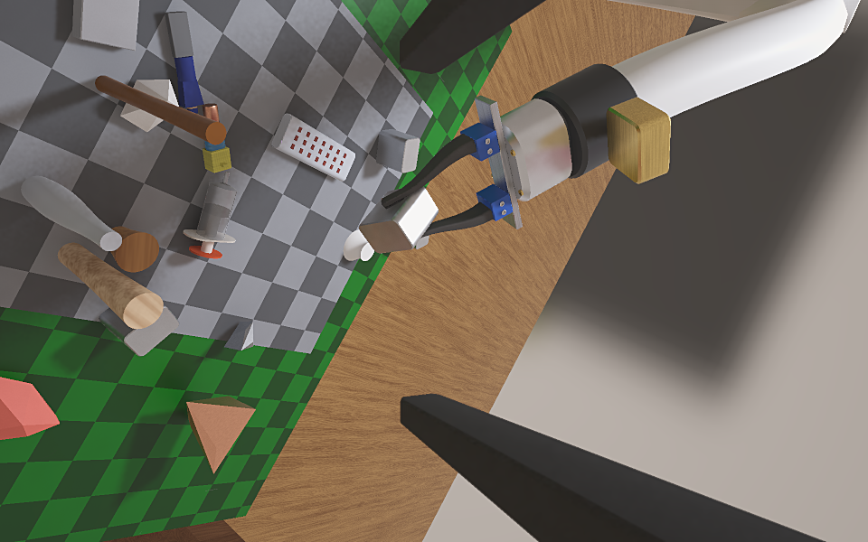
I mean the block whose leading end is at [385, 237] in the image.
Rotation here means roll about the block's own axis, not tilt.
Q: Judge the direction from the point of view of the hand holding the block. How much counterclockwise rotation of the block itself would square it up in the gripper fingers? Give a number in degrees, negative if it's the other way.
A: 14
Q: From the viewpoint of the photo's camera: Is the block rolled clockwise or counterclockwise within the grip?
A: counterclockwise
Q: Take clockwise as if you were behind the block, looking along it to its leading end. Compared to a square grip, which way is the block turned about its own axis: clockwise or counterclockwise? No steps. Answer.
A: clockwise
